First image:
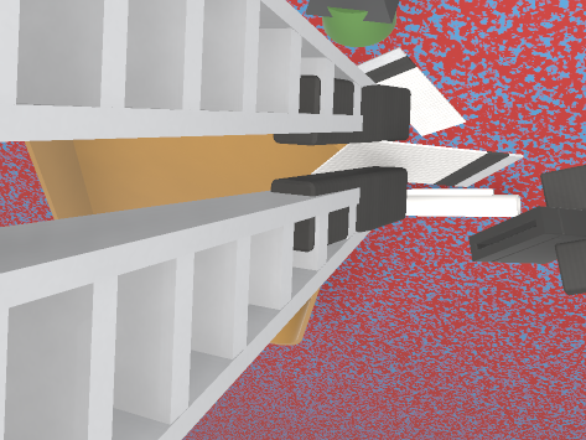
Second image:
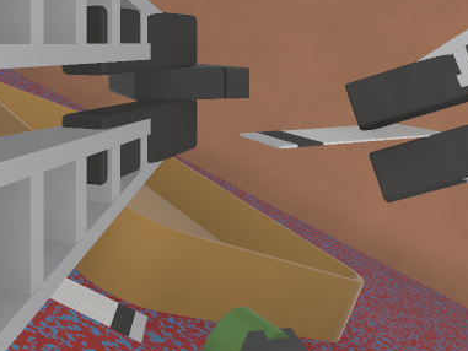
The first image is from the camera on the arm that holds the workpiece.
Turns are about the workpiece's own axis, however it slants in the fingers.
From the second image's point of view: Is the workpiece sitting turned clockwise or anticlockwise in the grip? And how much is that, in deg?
25° clockwise

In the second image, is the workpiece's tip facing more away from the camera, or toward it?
Toward

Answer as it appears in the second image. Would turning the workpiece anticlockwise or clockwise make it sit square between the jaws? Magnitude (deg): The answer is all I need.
25° anticlockwise
